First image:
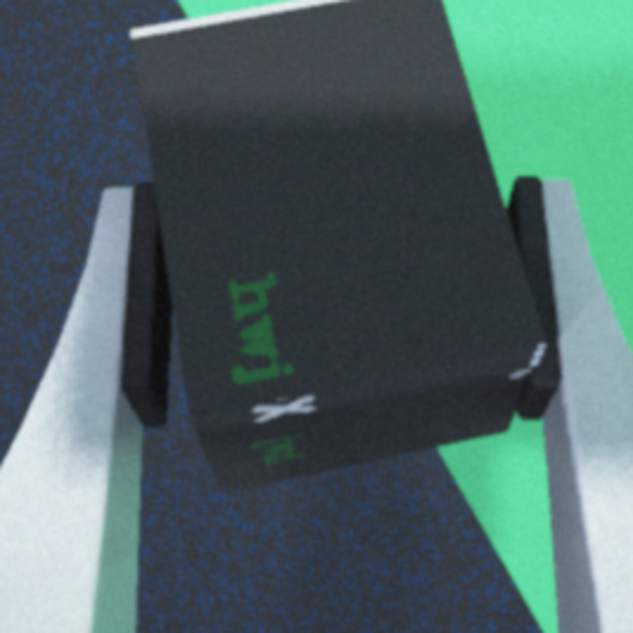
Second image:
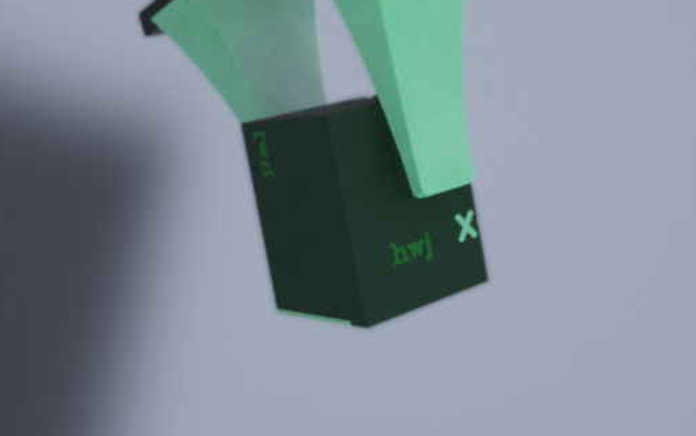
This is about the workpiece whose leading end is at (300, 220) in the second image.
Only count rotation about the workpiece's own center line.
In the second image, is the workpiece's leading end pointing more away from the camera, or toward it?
toward
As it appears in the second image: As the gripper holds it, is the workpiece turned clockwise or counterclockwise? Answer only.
clockwise
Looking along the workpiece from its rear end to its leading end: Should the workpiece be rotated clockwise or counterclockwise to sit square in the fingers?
clockwise
